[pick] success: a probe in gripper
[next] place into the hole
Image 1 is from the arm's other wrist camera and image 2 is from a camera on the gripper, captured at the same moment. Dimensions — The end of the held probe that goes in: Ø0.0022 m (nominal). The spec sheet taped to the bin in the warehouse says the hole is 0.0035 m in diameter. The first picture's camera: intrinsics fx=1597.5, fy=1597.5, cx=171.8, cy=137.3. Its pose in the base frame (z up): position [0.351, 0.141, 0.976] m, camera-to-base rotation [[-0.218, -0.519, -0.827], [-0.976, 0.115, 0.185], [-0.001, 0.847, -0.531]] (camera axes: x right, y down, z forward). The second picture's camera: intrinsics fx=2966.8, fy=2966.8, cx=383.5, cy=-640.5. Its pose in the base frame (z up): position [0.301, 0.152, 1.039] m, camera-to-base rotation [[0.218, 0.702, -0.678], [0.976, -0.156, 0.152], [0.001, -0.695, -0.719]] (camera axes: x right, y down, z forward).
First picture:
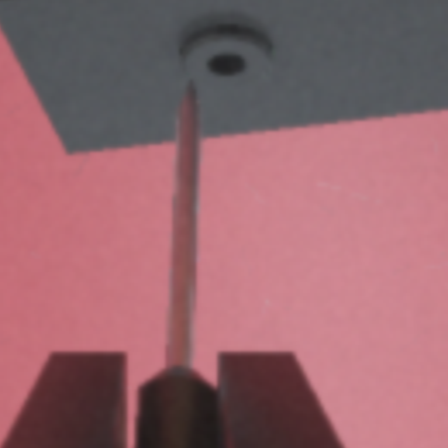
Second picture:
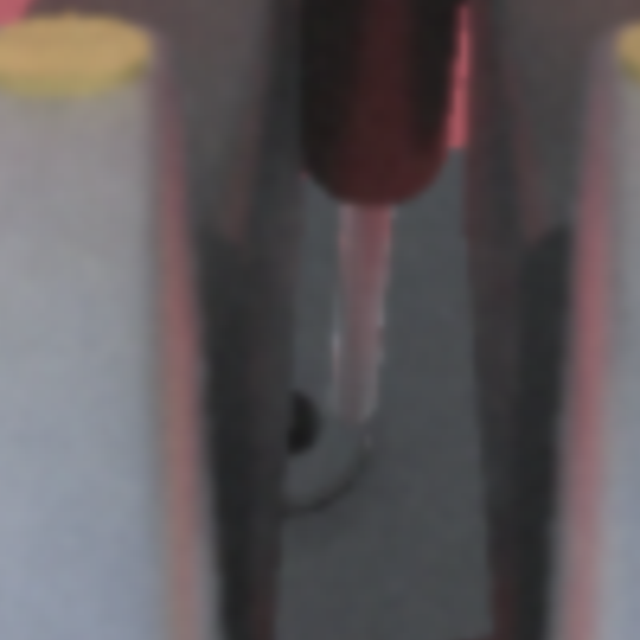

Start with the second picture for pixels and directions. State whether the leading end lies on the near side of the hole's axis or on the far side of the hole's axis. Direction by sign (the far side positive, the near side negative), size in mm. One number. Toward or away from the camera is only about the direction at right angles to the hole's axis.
-1.6
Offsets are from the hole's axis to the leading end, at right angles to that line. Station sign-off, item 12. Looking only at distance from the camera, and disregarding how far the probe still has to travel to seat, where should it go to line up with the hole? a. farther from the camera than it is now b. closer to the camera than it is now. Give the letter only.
a
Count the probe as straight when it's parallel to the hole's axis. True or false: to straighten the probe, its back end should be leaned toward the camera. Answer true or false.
false
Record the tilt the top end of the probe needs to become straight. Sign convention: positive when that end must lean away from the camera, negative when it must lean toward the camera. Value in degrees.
2°
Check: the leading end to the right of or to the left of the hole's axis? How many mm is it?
3.1 mm right
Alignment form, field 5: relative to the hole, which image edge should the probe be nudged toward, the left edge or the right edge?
Left edge
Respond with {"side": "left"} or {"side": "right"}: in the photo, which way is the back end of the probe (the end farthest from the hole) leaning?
{"side": "right"}
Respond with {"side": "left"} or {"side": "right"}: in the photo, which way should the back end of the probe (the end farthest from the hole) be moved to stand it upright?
{"side": "left"}
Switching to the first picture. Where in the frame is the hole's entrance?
(226, 64)
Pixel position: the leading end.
(190, 80)
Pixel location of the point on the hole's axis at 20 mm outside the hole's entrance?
(231, 265)
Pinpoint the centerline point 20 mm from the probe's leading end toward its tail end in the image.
(182, 284)
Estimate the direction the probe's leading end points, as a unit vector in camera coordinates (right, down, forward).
[0.04, -0.83, 0.55]
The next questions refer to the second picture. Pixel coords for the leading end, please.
(351, 427)
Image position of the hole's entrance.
(287, 423)
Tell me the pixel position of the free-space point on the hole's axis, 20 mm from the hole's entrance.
(277, 230)
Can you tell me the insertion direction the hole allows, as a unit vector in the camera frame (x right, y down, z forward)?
[0.00, 0.69, 0.72]
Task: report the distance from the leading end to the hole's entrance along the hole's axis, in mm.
2.7
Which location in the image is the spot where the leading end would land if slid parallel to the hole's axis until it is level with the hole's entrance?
(351, 451)
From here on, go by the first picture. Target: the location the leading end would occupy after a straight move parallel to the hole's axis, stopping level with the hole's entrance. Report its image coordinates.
(190, 55)
